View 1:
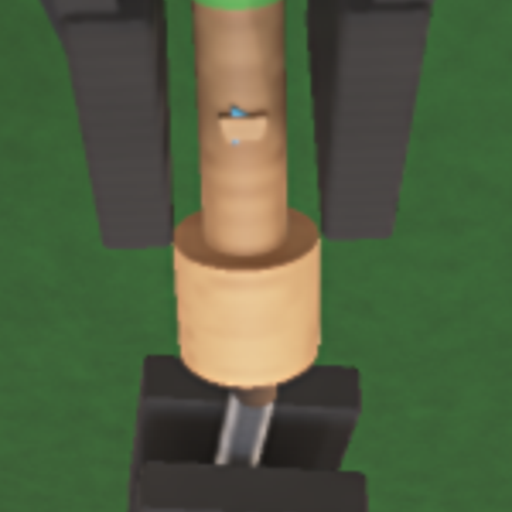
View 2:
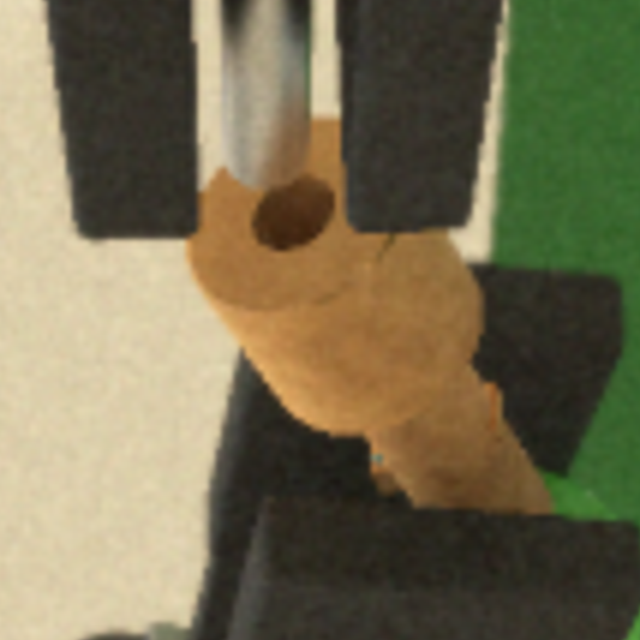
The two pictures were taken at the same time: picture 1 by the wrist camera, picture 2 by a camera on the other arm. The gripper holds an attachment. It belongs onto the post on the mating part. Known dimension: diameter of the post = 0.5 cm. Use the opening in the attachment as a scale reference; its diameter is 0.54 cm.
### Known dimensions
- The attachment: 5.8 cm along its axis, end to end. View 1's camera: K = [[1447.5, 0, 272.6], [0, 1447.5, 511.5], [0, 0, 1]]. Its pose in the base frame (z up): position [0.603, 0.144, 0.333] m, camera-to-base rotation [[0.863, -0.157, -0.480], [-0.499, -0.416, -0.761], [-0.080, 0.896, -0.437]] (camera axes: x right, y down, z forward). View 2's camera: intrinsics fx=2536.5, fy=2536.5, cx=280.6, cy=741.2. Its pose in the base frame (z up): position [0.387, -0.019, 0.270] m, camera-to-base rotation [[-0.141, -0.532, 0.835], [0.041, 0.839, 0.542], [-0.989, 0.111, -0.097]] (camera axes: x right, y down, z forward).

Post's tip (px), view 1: [254, 388]
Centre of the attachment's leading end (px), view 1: [249, 349]
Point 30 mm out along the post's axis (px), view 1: [299, 207]
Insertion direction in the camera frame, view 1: [-0.15, 0.47, 0.87]
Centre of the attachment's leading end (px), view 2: [293, 212]
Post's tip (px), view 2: [266, 152]
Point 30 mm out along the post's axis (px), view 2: [265, 389]
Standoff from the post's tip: 0.0049 m
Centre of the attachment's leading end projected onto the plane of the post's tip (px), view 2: [294, 168]
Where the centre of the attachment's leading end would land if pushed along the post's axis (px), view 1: [243, 375]

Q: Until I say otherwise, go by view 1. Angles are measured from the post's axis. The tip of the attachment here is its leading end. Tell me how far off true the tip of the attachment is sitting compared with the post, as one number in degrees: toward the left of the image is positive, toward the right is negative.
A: -13°

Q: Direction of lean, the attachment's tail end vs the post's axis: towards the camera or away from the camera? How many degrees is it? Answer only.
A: Away, 21°

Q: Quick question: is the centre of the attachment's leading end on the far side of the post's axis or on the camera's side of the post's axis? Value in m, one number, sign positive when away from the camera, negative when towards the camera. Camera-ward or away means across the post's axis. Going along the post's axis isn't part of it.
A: +0.0013

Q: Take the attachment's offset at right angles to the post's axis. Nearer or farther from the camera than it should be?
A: farther

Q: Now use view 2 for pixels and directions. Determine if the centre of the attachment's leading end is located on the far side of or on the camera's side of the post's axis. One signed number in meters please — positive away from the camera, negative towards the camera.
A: -0.0011
